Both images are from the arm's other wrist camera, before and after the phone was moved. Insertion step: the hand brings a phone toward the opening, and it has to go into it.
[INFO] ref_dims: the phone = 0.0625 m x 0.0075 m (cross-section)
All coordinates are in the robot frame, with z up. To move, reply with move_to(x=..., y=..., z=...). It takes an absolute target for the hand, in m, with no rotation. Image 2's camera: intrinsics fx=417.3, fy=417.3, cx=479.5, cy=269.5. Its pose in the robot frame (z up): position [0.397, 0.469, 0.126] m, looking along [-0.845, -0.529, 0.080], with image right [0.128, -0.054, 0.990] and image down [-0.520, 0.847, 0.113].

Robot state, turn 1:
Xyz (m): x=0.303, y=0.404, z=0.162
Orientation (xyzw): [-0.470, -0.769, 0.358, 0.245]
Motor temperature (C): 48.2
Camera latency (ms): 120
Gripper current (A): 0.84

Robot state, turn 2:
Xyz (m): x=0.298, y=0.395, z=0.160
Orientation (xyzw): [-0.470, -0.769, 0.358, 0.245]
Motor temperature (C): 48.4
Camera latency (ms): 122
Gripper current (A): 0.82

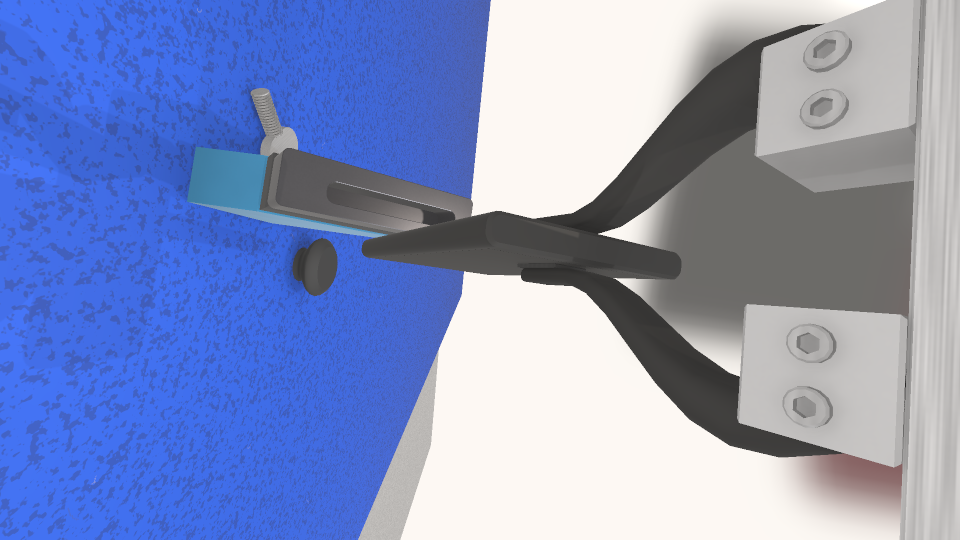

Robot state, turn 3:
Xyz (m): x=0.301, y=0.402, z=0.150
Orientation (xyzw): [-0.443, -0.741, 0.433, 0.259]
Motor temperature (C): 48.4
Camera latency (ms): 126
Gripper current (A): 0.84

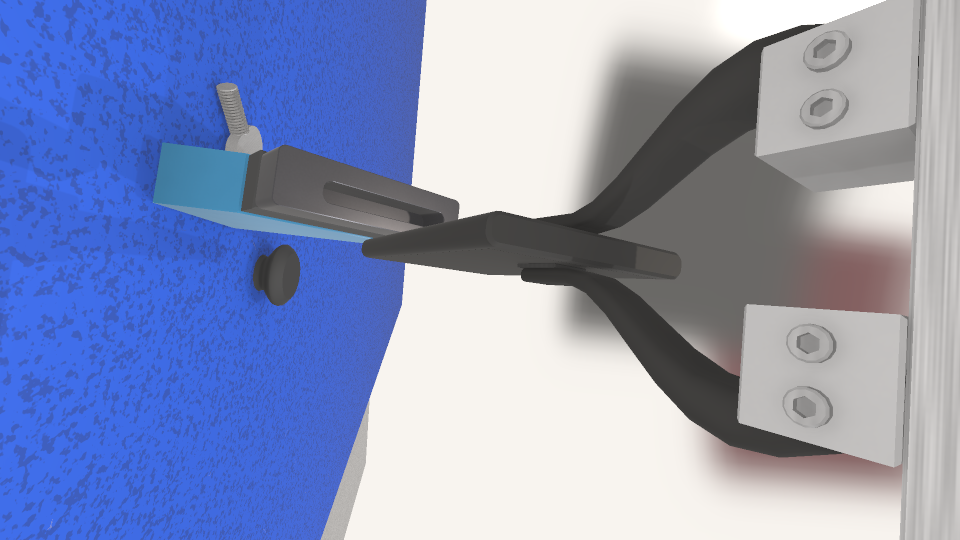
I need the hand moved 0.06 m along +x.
move_to(x=0.361, y=0.402, z=0.150)
